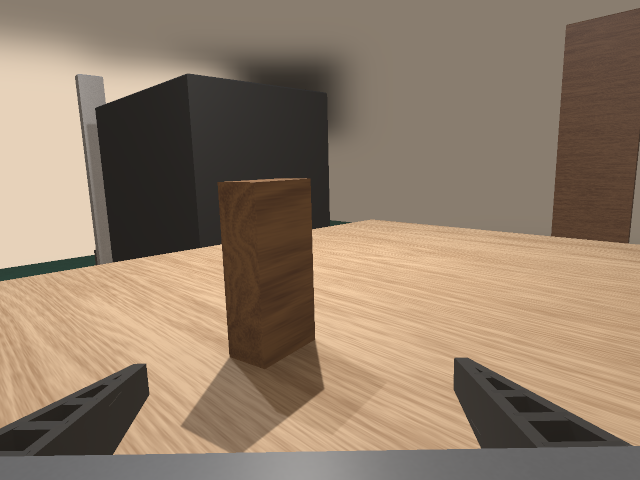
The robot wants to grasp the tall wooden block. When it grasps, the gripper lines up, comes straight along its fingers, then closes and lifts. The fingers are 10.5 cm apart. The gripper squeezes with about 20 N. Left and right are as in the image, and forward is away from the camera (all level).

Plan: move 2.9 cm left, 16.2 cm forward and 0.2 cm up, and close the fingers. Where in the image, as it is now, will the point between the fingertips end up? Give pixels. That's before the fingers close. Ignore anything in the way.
[270, 264]

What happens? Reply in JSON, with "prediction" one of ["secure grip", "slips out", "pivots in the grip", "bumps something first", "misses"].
{"prediction": "secure grip"}

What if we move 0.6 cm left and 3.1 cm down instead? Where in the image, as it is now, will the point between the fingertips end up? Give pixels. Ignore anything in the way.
[287, 457]

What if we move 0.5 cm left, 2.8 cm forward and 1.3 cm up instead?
[291, 312]

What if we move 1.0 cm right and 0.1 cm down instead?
[329, 377]

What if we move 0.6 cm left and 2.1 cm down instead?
[283, 431]

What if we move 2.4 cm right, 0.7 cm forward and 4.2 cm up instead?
[366, 249]

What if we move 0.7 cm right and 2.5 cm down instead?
[323, 440]

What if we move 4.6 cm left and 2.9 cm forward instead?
[190, 343]

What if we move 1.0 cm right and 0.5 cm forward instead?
[328, 368]
